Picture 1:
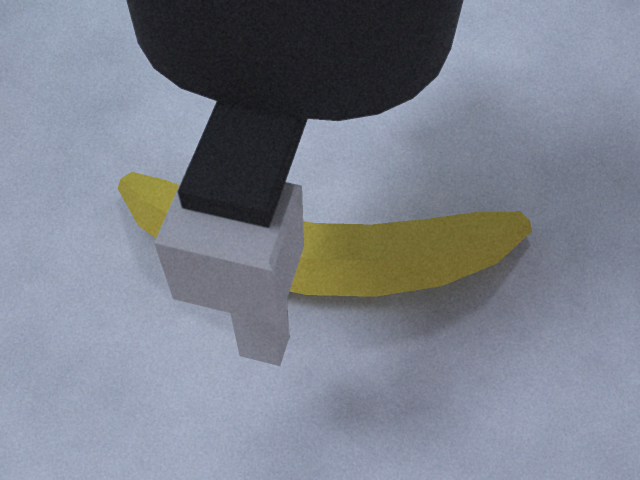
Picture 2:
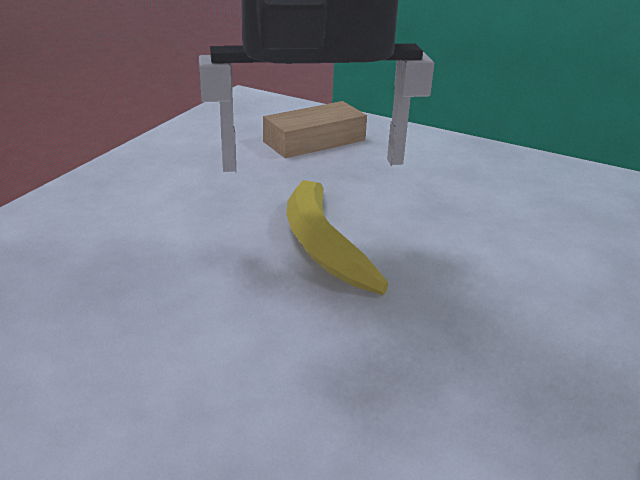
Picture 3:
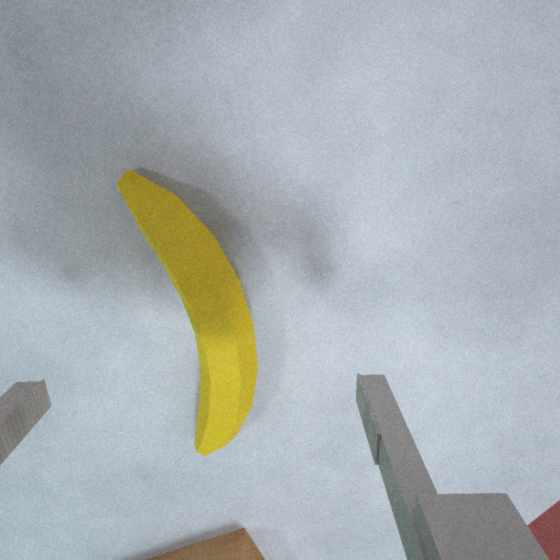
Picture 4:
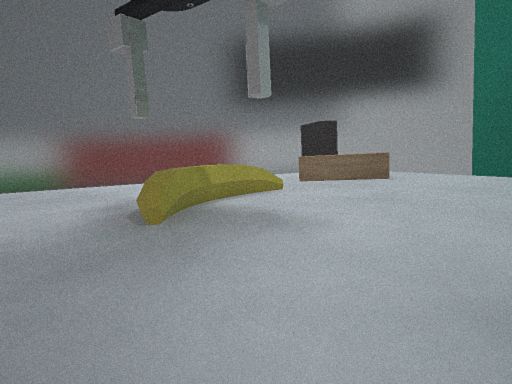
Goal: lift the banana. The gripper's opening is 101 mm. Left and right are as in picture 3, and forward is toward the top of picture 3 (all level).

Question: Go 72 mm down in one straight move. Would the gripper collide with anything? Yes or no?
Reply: Yes
